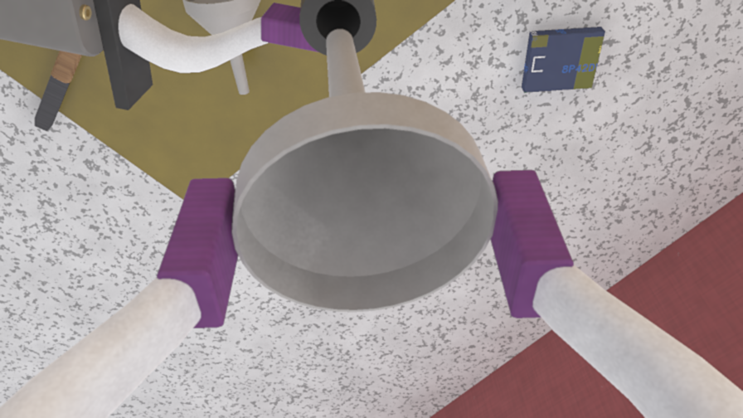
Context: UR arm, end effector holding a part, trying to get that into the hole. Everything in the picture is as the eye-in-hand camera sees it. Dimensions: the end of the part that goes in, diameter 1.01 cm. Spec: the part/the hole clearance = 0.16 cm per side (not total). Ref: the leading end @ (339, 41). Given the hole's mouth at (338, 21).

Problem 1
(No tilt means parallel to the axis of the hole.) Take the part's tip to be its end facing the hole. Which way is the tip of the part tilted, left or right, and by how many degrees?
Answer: Left, 3 degrees
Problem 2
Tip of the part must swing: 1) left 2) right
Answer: 2
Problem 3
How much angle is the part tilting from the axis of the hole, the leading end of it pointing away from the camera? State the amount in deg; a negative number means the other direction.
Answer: -2
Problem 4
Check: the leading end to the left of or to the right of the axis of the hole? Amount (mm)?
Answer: right, 0.1 mm
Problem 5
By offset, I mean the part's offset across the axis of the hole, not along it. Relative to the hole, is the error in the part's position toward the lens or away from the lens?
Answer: Away from the lens
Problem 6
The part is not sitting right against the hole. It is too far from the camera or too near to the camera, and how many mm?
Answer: Too far from the camera, by 5.2 mm.
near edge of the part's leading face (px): (339, 29)
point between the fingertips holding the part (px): (364, 201)
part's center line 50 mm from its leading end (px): (354, 143)
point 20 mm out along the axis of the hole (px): (339, 53)
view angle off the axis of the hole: 24 degrees
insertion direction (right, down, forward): [-0.07, -0.67, 0.74]
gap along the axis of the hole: 2.2 mm
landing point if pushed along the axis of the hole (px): (339, 38)
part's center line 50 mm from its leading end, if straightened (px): (343, 137)
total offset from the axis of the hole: 5.2 mm
